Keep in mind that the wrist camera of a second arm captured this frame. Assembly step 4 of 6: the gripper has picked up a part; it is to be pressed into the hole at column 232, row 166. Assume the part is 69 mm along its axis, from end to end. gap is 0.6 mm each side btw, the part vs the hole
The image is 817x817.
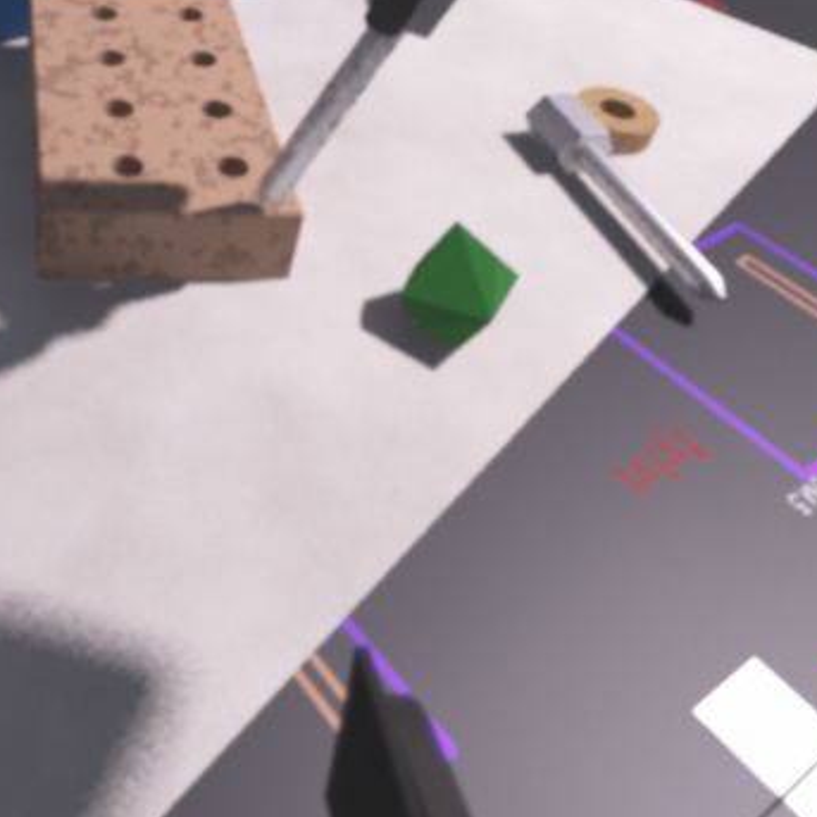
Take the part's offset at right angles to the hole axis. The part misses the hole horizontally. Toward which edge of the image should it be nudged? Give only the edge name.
left
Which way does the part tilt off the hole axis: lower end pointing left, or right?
left
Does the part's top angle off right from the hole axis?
yes
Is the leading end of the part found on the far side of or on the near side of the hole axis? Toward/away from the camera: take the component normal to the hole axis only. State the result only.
near side
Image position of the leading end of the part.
(264, 201)
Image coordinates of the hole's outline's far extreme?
(234, 156)
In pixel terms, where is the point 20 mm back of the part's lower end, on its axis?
(311, 134)
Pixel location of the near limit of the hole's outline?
(229, 177)
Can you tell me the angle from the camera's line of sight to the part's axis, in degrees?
56
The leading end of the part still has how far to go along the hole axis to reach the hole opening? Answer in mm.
2.3 mm
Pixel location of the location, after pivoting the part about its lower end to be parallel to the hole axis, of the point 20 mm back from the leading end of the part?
(280, 126)
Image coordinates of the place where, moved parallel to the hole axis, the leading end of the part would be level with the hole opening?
(262, 209)
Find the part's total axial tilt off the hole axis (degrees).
19
